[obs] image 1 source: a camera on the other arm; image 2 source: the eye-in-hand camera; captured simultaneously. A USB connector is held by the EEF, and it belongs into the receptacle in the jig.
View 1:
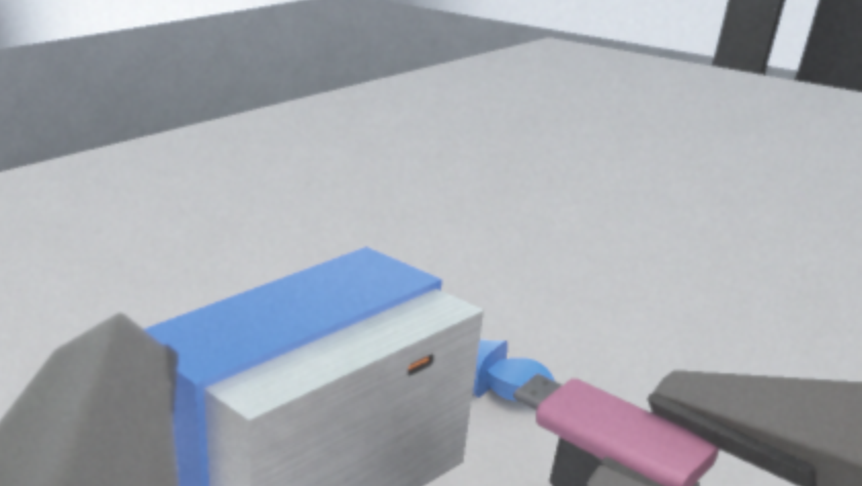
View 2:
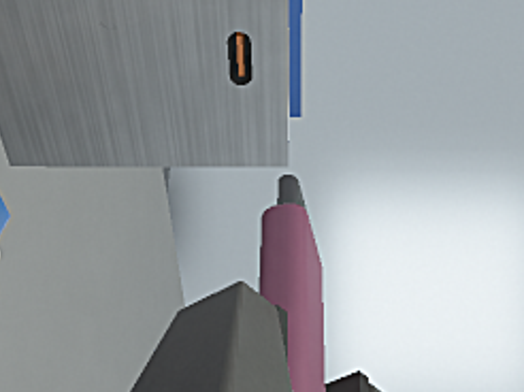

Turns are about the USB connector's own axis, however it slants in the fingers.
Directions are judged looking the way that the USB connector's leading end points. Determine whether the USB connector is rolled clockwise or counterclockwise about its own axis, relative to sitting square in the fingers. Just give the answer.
clockwise
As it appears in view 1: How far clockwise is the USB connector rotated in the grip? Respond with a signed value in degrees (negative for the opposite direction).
25
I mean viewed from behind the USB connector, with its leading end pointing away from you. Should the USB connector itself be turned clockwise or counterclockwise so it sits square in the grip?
counterclockwise
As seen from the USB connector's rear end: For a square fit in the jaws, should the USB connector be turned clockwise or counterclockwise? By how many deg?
counterclockwise, 25°
